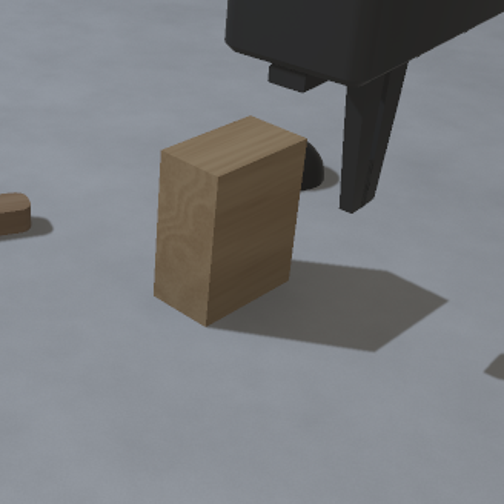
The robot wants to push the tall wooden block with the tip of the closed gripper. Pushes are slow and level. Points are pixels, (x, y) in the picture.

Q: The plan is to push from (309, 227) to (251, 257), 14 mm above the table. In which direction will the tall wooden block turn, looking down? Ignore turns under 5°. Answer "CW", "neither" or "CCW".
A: CW
